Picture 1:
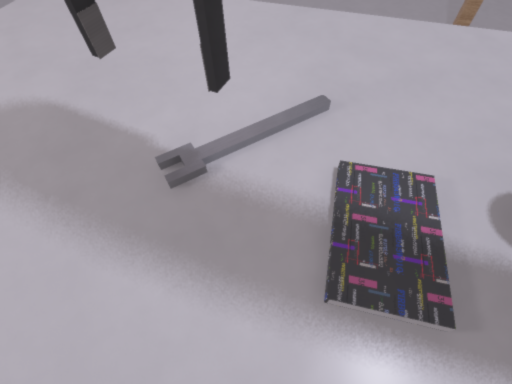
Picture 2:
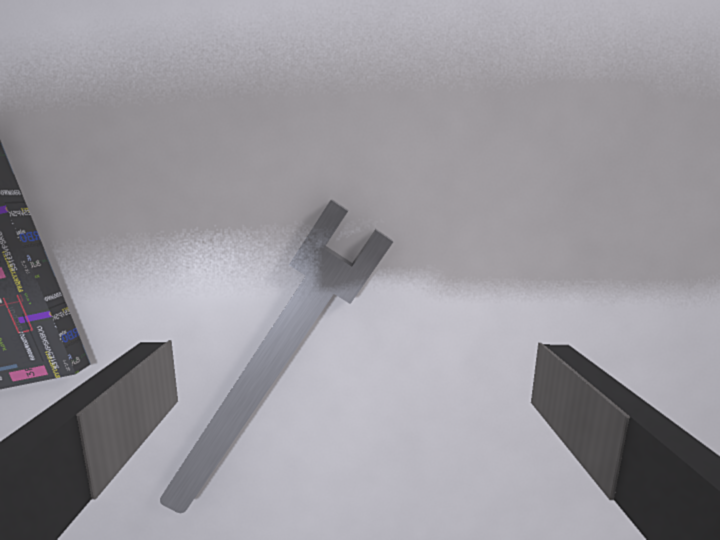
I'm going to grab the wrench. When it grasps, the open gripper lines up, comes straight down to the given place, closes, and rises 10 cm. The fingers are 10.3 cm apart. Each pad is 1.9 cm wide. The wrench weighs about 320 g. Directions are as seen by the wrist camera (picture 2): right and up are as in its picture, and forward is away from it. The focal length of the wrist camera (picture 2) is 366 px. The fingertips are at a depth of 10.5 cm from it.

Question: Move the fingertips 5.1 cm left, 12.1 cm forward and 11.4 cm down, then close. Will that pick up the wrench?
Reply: No.

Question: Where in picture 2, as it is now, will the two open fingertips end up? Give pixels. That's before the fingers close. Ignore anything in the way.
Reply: (191, 502) and (359, 503)

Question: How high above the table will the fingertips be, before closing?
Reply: 0.4 cm

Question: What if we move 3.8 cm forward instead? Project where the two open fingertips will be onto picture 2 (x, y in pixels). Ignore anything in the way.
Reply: (224, 344) and (488, 345)

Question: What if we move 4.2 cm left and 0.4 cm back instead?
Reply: (16, 374) and (389, 376)

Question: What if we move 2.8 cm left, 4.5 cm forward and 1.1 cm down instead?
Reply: (161, 367) and (413, 369)

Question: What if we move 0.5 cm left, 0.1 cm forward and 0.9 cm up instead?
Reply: (159, 337) and (514, 339)

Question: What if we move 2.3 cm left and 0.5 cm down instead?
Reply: (94, 388) and (453, 389)

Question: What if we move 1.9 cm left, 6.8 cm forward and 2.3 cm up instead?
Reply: (209, 282) and (426, 284)
